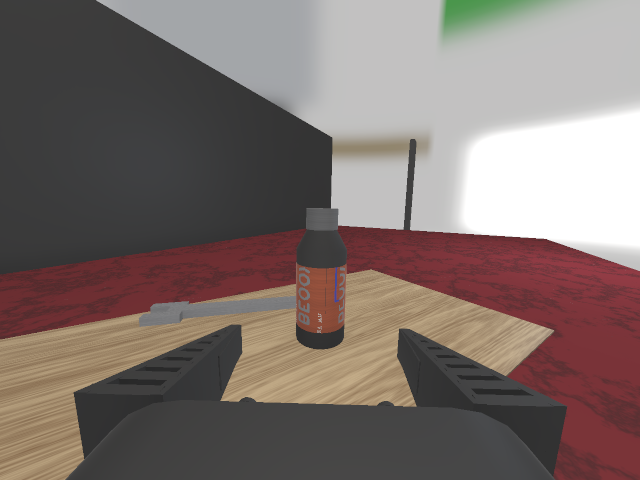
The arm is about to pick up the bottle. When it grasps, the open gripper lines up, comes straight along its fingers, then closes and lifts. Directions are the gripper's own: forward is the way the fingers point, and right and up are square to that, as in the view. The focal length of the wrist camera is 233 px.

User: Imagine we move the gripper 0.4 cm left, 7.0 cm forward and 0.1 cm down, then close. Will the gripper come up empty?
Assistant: Yes

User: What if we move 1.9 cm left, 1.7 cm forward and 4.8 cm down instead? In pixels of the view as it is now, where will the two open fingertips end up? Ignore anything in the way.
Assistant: [224, 393] and [353, 396]

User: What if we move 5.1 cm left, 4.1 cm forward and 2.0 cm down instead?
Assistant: [192, 329] and [306, 332]

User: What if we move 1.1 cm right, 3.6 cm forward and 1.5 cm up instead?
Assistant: [275, 287] and [398, 290]
